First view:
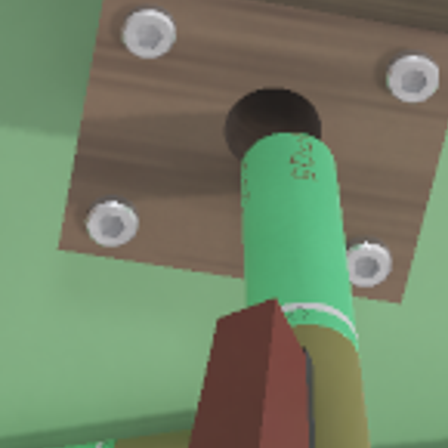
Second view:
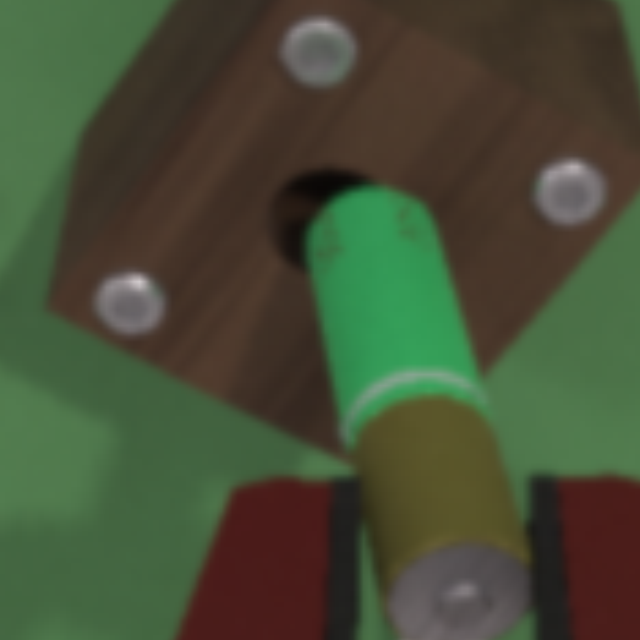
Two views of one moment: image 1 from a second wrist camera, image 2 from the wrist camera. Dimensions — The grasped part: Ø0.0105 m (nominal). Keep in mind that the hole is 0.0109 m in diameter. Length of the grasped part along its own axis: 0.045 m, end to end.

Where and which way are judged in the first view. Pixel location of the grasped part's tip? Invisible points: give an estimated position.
(287,168)
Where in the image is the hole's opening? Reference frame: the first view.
(273,130)
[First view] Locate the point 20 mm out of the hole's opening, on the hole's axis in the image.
(274,240)
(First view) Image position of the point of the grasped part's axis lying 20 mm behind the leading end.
(298,302)
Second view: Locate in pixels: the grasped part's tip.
(370,239)
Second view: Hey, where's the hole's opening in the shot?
(331,223)
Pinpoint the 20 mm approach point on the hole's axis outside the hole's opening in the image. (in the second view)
(331,365)
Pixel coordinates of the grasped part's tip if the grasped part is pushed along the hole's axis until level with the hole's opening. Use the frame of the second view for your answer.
(370,219)
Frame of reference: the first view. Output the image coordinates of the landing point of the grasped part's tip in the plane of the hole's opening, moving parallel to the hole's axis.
(287,152)
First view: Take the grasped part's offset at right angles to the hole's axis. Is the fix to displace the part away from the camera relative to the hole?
No
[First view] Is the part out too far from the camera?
Yes
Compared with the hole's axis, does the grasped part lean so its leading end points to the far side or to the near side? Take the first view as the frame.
near side
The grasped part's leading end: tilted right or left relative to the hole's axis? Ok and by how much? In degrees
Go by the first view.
left, 2 degrees
